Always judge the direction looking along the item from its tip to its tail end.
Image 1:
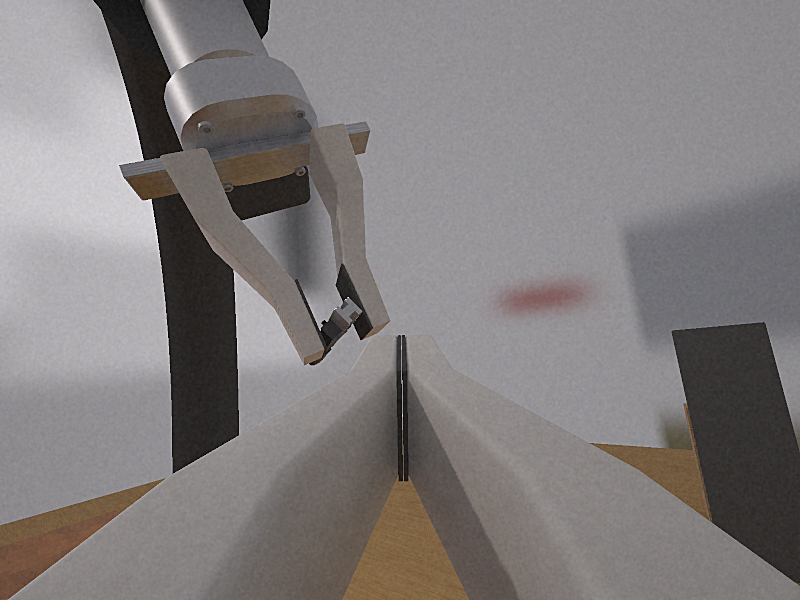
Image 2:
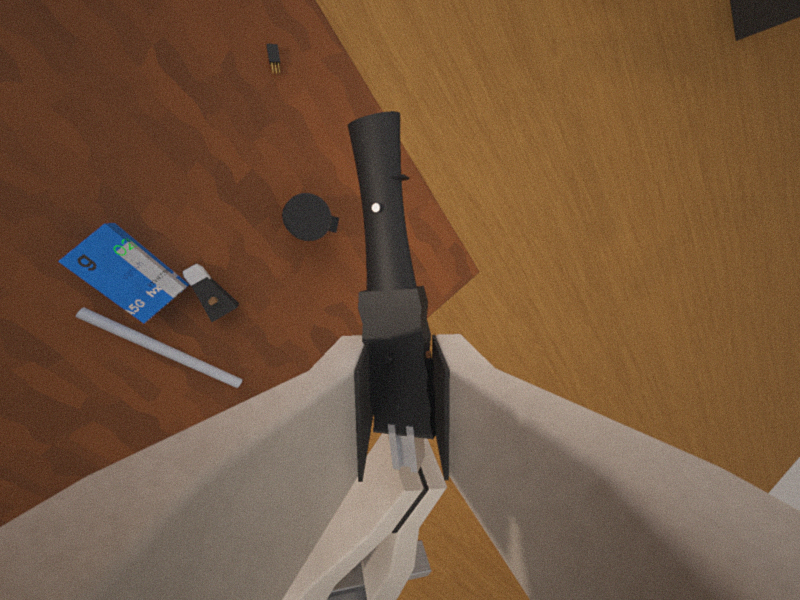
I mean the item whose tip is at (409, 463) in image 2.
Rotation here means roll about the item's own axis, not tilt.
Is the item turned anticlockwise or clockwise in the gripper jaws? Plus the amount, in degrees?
21.4° anticlockwise
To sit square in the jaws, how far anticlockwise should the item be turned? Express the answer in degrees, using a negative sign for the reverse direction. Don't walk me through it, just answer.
-21.4
